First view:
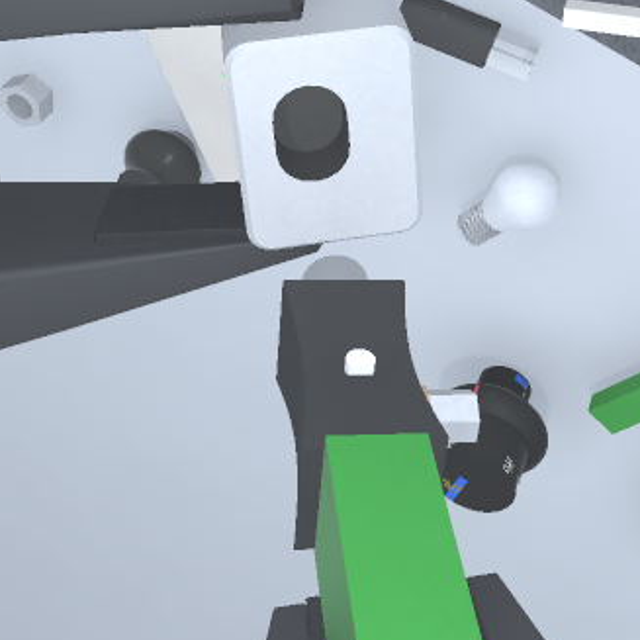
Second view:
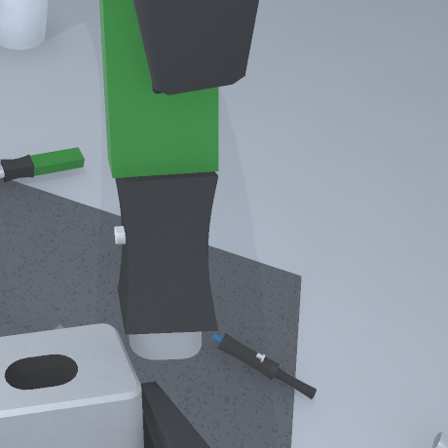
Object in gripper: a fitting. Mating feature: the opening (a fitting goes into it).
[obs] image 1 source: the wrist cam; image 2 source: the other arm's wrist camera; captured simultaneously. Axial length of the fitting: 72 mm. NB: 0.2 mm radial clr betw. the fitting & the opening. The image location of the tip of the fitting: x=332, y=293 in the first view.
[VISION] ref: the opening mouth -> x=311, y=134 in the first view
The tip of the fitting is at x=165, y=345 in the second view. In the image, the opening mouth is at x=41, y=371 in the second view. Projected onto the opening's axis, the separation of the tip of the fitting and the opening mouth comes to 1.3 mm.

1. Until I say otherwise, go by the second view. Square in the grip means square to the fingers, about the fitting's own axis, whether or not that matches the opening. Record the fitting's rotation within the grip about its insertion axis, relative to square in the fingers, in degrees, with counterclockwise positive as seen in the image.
-9°
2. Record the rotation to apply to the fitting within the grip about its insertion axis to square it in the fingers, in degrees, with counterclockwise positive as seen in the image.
+9°
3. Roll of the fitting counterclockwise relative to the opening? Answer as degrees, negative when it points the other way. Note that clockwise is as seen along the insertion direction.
-9
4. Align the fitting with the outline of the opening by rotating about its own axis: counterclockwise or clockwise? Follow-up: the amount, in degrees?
counterclockwise, 9 degrees
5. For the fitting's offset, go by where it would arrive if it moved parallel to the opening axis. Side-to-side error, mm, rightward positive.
19.8 mm
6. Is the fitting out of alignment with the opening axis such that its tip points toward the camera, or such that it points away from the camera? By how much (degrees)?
0 degrees
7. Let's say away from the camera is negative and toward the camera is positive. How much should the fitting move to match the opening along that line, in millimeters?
+4.0 mm
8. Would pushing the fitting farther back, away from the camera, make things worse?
Yes
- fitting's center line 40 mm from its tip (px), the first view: x=385, y=581
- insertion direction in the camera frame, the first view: [-0.12, -0.47, 0.87]
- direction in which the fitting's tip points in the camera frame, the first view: [-0.12, -0.47, 0.87]
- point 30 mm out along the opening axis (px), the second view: x=23, y=192
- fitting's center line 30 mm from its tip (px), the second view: x=159, y=167
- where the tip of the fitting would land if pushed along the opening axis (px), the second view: x=165, y=352
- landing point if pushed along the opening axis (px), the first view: x=331, y=287
